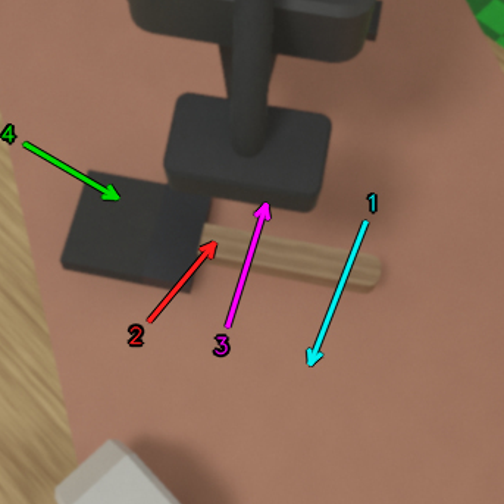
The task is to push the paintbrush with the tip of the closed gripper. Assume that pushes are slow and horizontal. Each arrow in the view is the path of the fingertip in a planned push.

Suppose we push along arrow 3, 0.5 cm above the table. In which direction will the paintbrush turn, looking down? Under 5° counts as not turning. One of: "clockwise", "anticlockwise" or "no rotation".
anticlockwise
